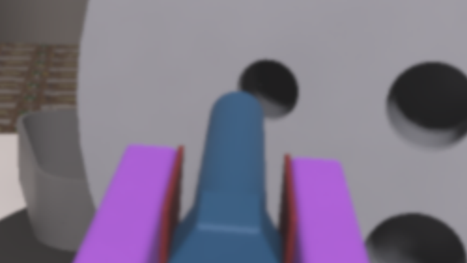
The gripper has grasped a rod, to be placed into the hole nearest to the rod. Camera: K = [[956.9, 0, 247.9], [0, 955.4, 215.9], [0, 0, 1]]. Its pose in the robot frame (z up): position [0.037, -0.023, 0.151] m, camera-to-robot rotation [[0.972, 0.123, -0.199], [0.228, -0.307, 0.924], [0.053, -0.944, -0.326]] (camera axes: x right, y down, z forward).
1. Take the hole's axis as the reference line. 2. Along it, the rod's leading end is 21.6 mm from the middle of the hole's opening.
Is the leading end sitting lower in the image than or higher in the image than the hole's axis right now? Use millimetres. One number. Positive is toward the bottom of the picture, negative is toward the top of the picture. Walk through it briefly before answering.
Leading end at (237, 117), hole at (267, 91)
Gap along the axis ≈ 21.6 mm
Pushed straight in, it lands at (257, 98)
Its miss has a component of 8.3 px toward the bottom of the picture
Scale that way ≈ 3.98 px/mm
Offset = 8.3 / 3.98 = 2.1 mm
So: 2.1
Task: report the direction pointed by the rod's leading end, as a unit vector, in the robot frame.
[-0.22, 0.97, 0.02]
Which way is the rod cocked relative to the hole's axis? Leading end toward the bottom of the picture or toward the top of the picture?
Up
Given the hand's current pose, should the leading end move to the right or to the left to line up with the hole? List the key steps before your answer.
Leading end at (237, 117), hole at (267, 91)
Gap along the axis ≈ 21.6 mm
Pushed straight in, it lands at (257, 98)
Its miss has a component of 9.8 px to the left
Scale that way ≈ 3.94 px/mm
Offset = 9.8 / 3.94 = 2.5 mm
So: Right
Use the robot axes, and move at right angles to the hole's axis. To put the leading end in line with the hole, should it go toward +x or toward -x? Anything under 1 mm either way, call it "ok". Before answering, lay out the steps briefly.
Move to the right ≈ 2.5 mm, along [1.00, 0.00, 0.05]
Move toward the bottom of the picture ≈ -2.1 mm, along [0.05, 0.00, -1.00]
x: 2.5 × 1.0 + -2.1 × 0.05 = 2.4 mm
So: +x
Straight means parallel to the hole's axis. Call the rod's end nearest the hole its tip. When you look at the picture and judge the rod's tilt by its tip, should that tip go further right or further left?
The tip should go further right.
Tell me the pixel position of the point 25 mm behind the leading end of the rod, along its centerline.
(234, 147)
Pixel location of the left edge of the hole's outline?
(236, 89)
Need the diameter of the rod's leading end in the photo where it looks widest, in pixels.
48
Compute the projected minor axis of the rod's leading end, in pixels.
46
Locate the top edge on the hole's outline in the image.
(267, 59)
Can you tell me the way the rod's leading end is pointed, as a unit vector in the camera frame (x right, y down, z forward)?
[0.01, -0.35, 0.94]
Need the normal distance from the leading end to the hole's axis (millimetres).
3.3
